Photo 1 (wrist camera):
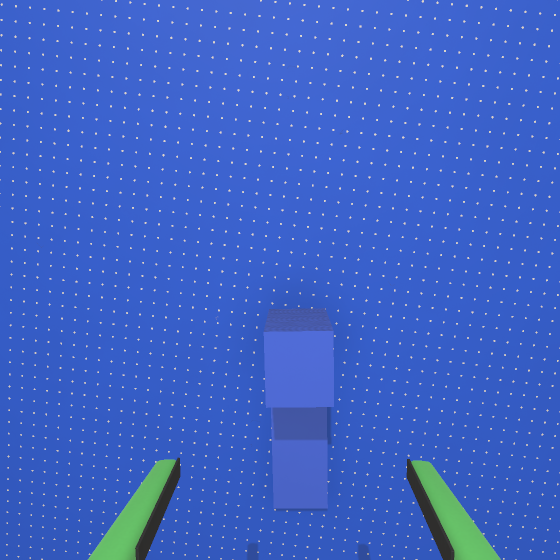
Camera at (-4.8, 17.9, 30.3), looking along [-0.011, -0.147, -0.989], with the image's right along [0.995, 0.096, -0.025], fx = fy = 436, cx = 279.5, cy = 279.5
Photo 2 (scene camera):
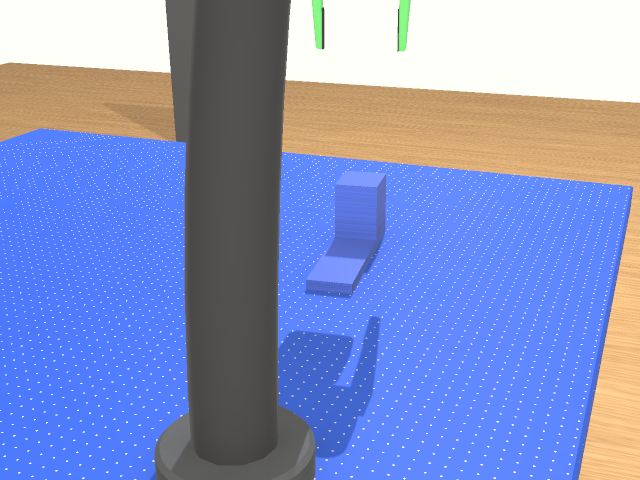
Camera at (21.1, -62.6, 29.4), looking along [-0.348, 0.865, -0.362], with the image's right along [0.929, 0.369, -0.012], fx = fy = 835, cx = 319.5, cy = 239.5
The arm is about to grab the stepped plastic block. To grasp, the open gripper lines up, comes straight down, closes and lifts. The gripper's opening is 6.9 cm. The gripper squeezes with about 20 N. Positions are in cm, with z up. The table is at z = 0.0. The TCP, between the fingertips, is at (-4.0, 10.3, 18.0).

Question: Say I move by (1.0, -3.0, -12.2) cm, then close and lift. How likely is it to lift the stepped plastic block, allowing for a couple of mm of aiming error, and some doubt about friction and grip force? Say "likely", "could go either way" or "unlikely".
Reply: likely

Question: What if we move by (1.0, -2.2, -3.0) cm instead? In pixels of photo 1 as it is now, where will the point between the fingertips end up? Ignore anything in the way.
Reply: (313, 477)

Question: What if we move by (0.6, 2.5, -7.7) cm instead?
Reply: (310, 326)

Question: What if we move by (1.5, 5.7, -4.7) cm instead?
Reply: (346, 268)

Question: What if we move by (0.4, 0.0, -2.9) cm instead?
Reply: (302, 423)
